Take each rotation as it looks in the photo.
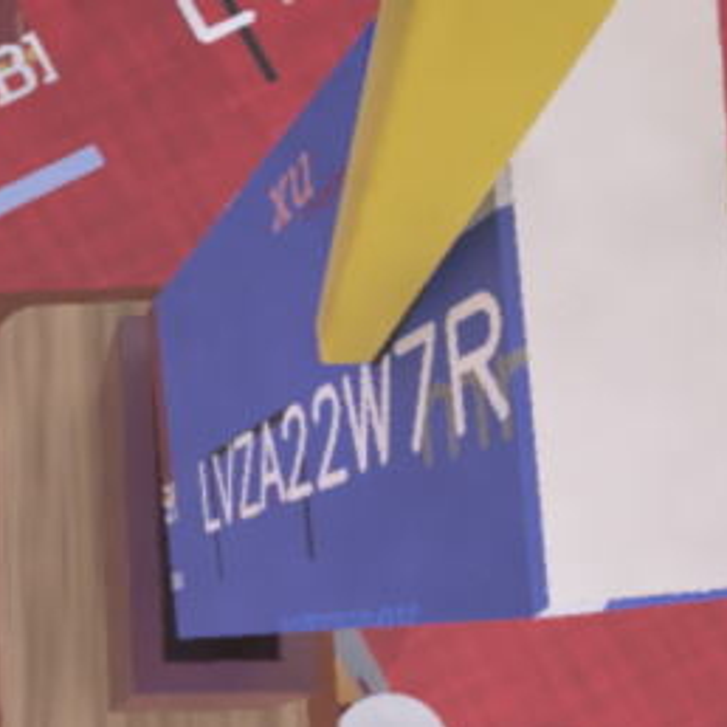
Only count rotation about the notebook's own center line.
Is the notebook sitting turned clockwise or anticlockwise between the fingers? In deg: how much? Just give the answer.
Anticlockwise, 4.7°

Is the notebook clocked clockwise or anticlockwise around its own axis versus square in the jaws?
Anticlockwise
